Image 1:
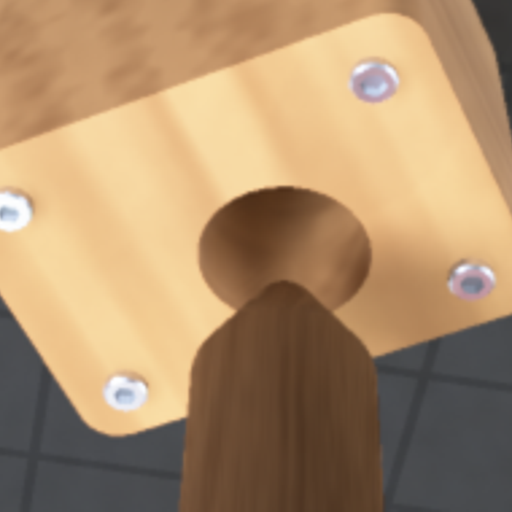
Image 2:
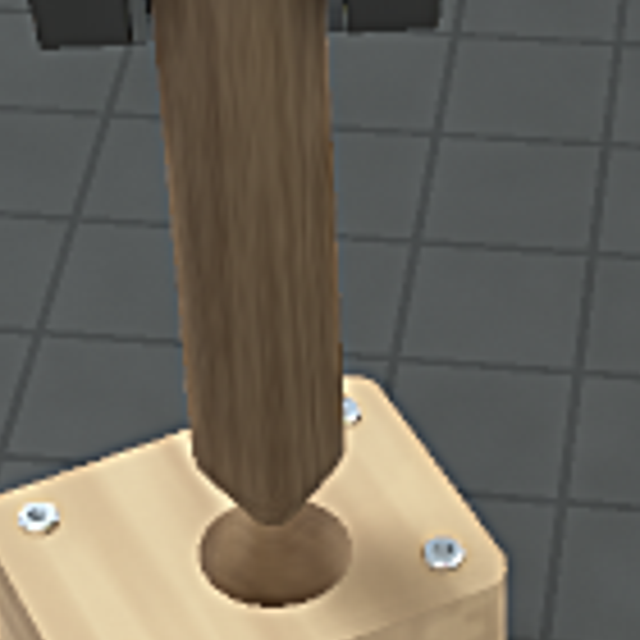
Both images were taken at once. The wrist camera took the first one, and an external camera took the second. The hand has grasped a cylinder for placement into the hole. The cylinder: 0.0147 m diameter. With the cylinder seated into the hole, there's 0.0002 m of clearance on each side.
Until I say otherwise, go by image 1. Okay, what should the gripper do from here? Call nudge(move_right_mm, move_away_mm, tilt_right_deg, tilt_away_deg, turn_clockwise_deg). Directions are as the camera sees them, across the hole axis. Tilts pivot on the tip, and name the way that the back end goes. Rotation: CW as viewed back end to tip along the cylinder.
nudge(0.0, 0.0, 0, 0, 0)
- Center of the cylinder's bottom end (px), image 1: [284, 302]
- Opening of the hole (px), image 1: [284, 256]
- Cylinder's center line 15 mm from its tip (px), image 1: [282, 439]
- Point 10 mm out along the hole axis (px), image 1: [284, 337]
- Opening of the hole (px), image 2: [275, 551]
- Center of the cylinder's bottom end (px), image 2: [273, 508]
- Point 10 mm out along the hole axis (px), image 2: [271, 478]
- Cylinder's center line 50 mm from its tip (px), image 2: [245, 100]
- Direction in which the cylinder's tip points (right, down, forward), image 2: [0.08, 0.75, 0.66]
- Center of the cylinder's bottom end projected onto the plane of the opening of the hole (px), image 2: [275, 551]
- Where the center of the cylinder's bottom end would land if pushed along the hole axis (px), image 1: [284, 255]
